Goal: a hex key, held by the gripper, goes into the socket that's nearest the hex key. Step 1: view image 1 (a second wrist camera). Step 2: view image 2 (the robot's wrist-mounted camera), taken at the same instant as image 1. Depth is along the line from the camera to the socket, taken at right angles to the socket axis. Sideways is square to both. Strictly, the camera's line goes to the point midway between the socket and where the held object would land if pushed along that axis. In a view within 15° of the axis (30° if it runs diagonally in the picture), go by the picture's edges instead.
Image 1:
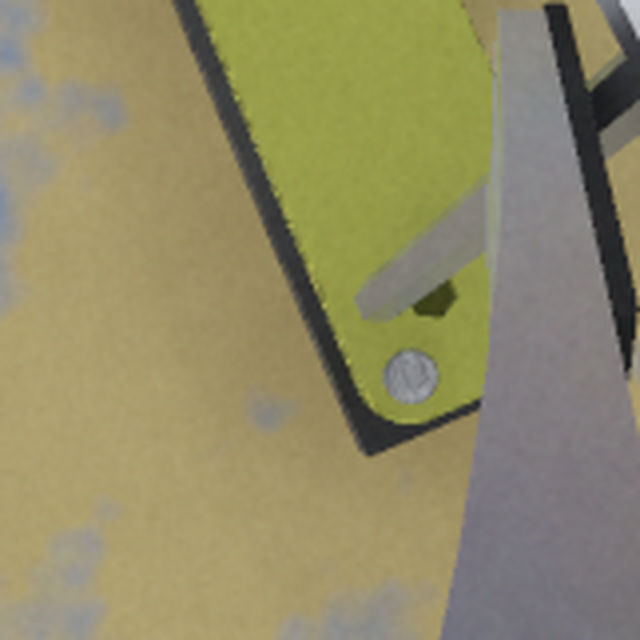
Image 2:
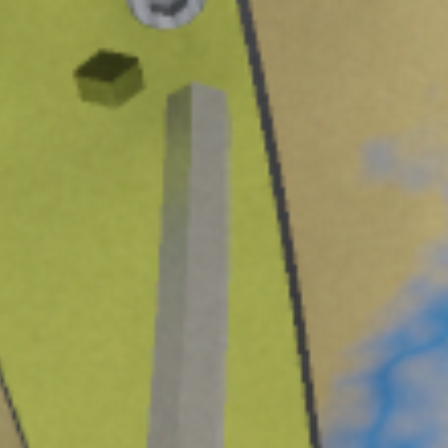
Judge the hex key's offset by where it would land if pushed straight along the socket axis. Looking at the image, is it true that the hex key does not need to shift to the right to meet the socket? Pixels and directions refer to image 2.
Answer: Yes

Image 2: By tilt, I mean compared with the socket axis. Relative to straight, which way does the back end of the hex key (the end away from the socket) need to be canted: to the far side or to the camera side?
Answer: Camera side

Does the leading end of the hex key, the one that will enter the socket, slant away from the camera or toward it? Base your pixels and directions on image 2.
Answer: toward

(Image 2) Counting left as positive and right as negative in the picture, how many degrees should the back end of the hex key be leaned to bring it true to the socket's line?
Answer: -12°

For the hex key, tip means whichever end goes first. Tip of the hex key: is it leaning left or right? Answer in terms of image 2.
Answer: Right.
